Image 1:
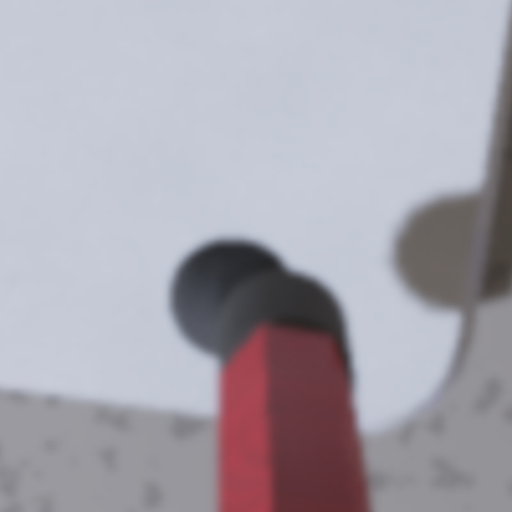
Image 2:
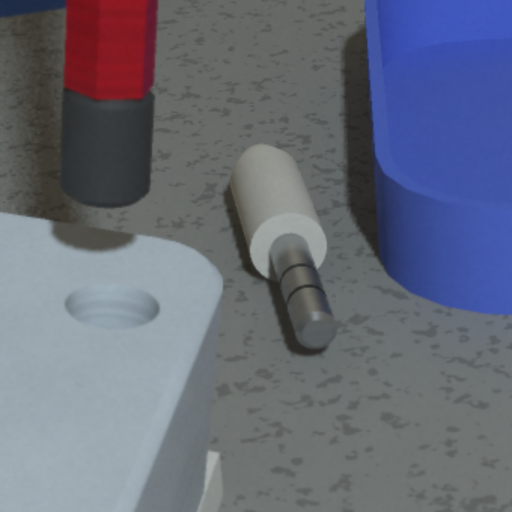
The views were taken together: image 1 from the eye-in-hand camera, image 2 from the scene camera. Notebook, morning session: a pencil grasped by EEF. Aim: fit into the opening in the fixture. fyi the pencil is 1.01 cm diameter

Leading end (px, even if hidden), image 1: x=282, y=327
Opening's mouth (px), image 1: x=233, y=299
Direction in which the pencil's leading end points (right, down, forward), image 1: [-0.04, -0.22, 0.98]
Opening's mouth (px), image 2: x=112, y=305
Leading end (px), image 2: x=104, y=194
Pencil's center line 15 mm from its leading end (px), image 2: x=109, y=68
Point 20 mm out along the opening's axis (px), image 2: x=121, y=146
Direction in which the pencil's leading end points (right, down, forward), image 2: [-0.13, 0.89, 0.44]
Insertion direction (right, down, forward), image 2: [-0.15, 0.86, 0.49]
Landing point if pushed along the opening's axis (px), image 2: x=99, y=286
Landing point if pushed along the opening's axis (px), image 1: x=286, y=277
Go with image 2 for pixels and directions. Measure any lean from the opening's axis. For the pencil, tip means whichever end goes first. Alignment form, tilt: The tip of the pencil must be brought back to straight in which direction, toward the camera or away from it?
The tip must be brought back 3° away from the camera.
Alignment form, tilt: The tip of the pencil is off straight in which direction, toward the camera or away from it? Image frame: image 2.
The tip is off straight by 3° toward the camera.
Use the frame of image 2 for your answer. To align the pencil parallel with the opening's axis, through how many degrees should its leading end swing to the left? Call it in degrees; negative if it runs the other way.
1
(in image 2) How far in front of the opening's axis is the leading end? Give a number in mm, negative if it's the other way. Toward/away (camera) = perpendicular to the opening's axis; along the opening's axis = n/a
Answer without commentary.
-4.5
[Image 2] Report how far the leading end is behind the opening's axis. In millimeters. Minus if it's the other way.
4.5
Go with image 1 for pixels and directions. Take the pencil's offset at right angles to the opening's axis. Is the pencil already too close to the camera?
Yes
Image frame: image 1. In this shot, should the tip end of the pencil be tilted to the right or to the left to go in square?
It should be tilted to the right.
